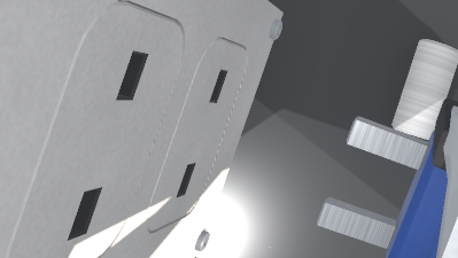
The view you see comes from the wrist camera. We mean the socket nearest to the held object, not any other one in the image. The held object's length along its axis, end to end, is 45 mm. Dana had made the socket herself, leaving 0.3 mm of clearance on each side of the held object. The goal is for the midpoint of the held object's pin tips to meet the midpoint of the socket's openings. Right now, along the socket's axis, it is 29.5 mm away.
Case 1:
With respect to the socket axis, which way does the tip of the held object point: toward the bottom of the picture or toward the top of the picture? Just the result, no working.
Up

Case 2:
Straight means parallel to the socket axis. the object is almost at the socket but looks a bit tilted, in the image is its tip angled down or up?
its tip is angled up.

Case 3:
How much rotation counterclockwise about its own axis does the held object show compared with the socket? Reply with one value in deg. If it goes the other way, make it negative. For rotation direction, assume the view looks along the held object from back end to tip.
13

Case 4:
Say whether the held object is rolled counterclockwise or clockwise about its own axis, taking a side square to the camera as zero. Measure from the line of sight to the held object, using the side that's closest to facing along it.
Counterclockwise

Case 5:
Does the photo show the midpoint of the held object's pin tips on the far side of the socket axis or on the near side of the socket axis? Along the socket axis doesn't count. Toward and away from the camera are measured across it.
Far side

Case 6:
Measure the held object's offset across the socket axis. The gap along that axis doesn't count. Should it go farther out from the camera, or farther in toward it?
Farther in toward the camera, 6.5 mm.

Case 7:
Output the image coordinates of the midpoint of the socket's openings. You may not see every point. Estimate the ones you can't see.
(202, 133)

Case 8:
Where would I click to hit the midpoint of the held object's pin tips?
(335, 170)

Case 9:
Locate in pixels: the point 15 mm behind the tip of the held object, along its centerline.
(395, 191)

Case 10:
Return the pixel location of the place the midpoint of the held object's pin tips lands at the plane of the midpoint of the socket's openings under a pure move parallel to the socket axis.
(212, 130)

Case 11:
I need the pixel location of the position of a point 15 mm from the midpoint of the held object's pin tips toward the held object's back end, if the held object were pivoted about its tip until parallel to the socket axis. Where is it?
(395, 189)

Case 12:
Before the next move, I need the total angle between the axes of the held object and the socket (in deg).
2
